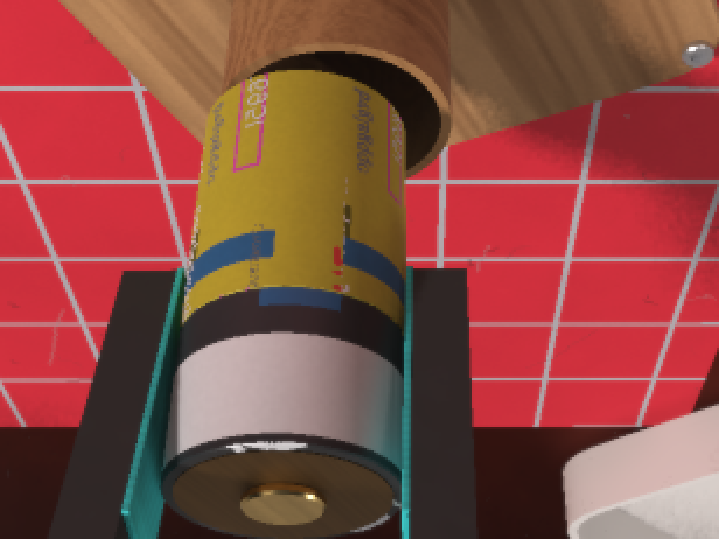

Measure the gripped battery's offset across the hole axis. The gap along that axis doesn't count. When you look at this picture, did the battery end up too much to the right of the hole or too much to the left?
left
